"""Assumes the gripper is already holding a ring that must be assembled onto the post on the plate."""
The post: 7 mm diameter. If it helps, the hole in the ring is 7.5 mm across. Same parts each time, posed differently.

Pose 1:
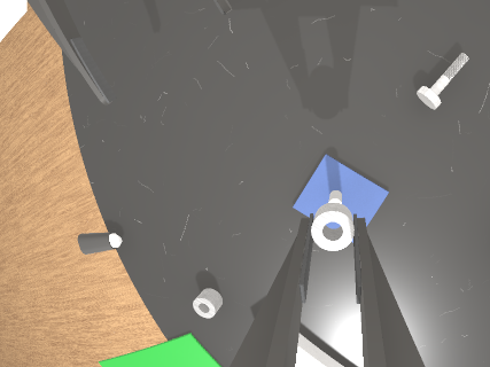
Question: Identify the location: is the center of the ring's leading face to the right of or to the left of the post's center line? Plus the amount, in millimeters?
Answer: 0.0 mm
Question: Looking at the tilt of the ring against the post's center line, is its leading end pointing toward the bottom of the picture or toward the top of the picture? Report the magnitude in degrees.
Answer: 0.1 degrees up
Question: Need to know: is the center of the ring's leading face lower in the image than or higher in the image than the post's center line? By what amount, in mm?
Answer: 0.0 mm
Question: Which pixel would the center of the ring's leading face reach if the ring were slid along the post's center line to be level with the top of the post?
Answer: (335,205)

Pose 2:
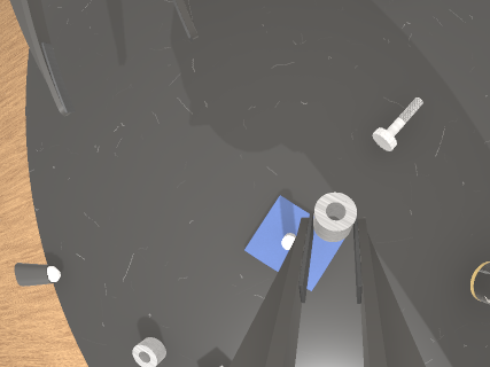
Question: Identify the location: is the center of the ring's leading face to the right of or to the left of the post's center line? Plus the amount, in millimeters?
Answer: 17.9 mm right
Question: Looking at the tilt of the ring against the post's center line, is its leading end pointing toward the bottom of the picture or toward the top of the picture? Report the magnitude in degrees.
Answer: 21.5 degrees down
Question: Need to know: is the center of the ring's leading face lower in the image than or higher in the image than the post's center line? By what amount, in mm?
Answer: 9.8 mm higher
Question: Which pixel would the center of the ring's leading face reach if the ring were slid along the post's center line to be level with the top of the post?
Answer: (327,223)

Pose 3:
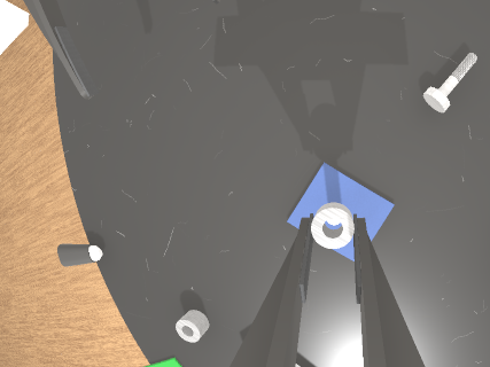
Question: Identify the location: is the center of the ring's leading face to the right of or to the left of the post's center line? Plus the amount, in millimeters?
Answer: 0.0 mm
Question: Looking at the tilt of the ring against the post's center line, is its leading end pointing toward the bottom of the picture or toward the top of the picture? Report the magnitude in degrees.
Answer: 0.0 degrees
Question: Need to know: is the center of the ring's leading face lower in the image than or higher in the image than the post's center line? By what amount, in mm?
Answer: 0.0 mm
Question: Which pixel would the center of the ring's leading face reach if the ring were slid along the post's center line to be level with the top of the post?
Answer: (334,217)

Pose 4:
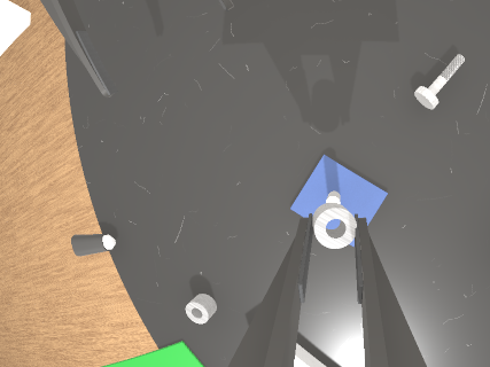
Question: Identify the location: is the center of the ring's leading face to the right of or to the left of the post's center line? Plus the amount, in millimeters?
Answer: 0.0 mm
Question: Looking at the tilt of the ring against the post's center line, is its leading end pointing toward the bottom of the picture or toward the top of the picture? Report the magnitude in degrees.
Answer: 0.4 degrees down
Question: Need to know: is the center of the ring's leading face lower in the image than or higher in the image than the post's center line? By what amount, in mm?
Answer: 3.9 mm lower
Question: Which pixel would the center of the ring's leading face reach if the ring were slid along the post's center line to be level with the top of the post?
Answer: (333,210)

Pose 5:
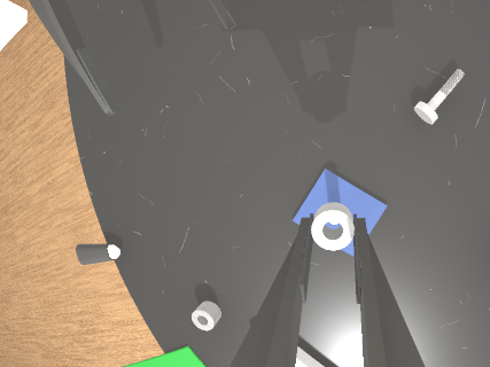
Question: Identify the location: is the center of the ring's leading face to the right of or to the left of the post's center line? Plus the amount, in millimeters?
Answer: 0.0 mm
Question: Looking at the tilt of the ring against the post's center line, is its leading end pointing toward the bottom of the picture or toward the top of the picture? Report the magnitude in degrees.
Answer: 2.1 degrees up
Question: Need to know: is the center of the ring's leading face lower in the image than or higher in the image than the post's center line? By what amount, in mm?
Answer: 5.1 mm higher
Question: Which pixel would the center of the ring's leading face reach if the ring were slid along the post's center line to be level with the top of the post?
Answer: (334,208)

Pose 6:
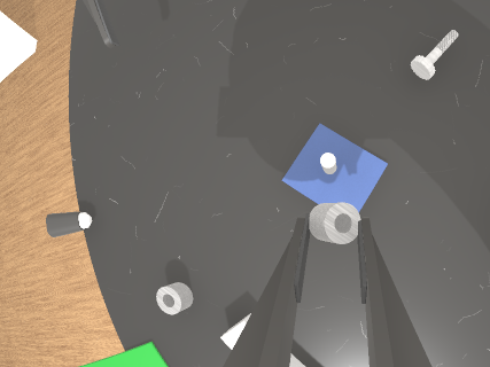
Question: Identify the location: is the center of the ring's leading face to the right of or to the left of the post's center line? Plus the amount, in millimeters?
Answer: 0.5 mm left
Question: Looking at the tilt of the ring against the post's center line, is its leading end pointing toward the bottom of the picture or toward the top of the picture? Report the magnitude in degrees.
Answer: 0.7 degrees up
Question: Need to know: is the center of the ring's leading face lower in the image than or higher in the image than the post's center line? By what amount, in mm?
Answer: 27.0 mm lower
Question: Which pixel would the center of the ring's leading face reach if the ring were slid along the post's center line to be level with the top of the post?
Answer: (326,221)

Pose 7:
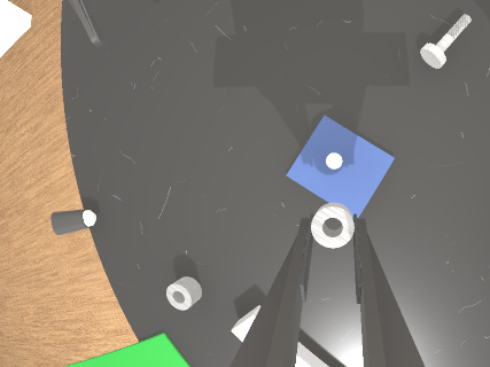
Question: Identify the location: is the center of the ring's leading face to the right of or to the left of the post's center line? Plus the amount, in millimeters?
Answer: 0.0 mm
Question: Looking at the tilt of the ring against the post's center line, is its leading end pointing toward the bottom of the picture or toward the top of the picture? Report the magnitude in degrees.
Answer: 0.0 degrees
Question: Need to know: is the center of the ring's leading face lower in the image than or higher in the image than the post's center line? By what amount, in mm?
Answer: 25.2 mm lower
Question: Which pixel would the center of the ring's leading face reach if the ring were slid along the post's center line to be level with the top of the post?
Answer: (334,219)

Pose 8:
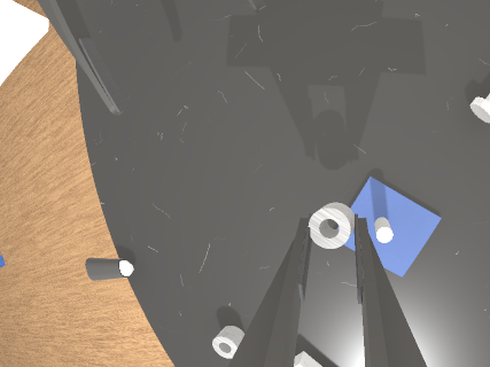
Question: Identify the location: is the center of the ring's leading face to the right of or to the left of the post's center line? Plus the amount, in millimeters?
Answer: 20.0 mm left
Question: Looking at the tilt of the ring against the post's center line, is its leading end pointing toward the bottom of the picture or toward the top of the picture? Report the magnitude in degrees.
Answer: 0.1 degrees up
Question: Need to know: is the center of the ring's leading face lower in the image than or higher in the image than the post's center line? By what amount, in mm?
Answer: 6.9 mm higher
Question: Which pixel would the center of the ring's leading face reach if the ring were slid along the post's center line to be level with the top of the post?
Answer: (337,219)
